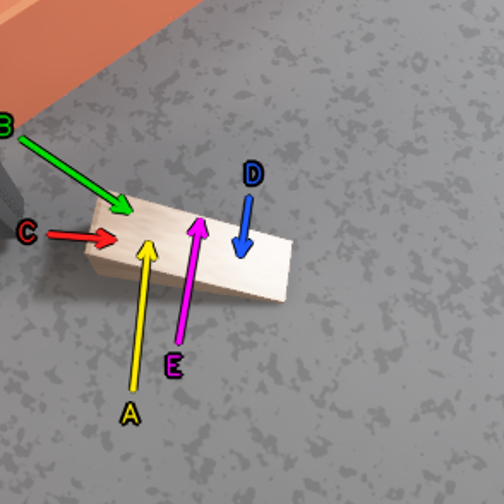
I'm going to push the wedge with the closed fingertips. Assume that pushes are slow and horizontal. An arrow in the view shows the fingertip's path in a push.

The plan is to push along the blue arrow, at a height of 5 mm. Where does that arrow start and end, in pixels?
From [249, 197] to [240, 254]

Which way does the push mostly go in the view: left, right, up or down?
down

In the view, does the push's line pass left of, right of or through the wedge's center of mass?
Right of it

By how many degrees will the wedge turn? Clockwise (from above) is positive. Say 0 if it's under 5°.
26
